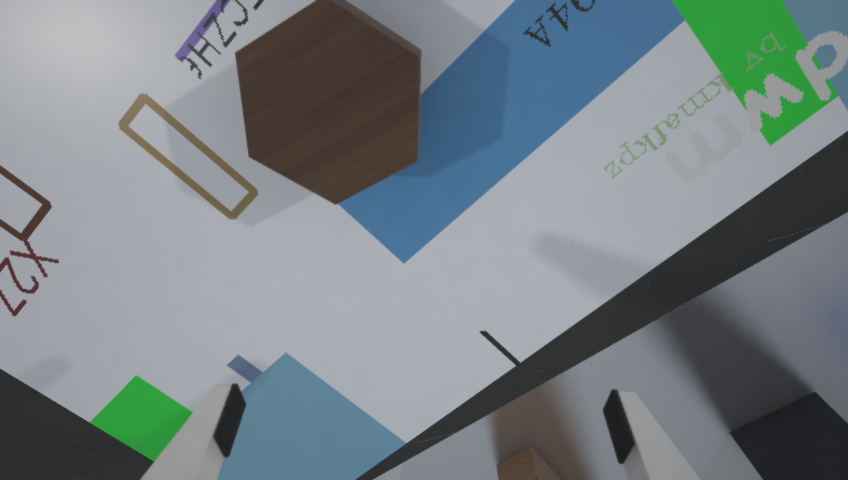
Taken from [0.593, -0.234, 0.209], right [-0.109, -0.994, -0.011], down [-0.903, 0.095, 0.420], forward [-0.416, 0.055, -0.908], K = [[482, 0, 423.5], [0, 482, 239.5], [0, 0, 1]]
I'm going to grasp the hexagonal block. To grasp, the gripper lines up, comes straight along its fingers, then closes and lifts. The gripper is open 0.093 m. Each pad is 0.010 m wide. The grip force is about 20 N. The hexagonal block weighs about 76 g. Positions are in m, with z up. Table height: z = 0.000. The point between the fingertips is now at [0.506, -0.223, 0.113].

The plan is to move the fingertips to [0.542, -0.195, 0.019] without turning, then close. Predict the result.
It slips out as the fingers close.
